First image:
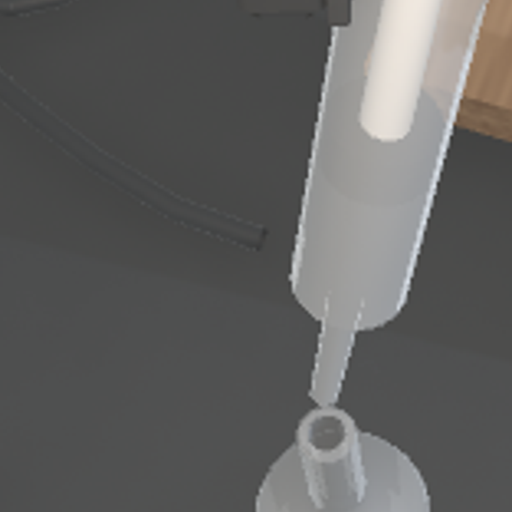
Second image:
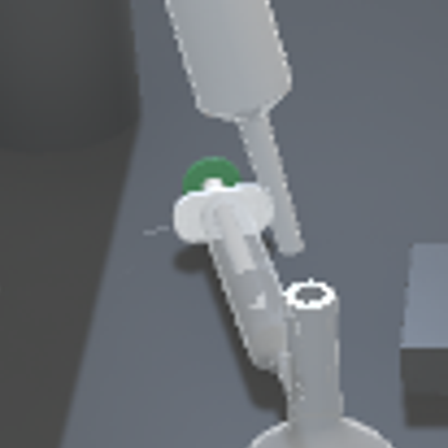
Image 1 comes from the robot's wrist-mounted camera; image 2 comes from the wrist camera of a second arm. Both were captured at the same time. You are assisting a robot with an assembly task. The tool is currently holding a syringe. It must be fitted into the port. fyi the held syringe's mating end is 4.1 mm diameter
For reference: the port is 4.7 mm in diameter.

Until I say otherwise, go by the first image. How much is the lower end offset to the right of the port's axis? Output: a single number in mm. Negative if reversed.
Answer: 0.6
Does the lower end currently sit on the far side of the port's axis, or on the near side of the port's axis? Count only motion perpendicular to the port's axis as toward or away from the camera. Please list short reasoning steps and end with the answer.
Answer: The first image: lower end at [324, 394], port at [326, 433]
The second image: lower end at [291, 249], port at [309, 294]
Let g be the gap along the axis, d the offset away from the first image's camera, and s the offset to the right in the first image
s ≈ 0.6 mm
In the first image it looks 4.5 mm out along the axis: 0.36 g + 0.93 d = 4.5
In the second image it looks 6.2 mm out along the axis: 0.84 g - 0.2 d + 0.5 s = 6.2
Solving: g = 7.5 mm, d = 1.9 mm
Answer: far side
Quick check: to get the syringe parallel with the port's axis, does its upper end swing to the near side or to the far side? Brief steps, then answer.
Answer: Lower end at [324, 394]
50 mm back along its center line: [387, 113]
If it were straight, that would be at [285, 191]
The difference has a component of 67.8 px to the far side
At about 9.36 px/mm, that's 67.8 / 9.36 = 7.2 mm
Its upper end leans asin(7.2 / 50) = 8° that way, so its lower end points to the near side
Answer: near side
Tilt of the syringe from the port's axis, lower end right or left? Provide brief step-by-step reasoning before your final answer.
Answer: Lower end at [324, 394]
50 mm back along its center line: [387, 113]
If it were straight, that would be at [285, 191]
The difference has a component of 115.8 px right
At about 10.67 px/mm, that's 115.8 / 10.67 = 10.9 mm
Its upper end leans asin(10.9 / 50) = 13° that way, so its lower end points left
Answer: left
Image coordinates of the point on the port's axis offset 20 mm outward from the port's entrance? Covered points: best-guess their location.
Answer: [314, 370]
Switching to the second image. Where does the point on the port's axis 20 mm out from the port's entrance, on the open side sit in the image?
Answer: [302, 168]
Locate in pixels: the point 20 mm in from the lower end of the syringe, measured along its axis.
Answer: [251, 115]
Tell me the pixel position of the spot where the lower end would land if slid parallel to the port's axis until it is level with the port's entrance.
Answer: [294, 295]
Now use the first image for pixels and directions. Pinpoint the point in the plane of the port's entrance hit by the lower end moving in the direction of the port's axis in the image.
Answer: [328, 417]
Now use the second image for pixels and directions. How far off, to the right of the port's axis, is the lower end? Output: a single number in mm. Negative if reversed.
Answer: -2.0
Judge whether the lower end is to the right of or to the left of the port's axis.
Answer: left
